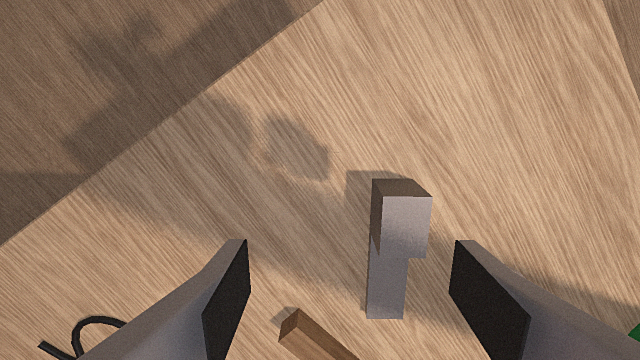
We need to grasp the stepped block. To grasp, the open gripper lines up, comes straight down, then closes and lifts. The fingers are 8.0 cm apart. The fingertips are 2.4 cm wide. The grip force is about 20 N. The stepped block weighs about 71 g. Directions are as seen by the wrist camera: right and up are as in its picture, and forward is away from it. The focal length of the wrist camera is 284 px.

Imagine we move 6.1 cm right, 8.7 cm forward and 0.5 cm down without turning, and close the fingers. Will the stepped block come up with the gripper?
Yes
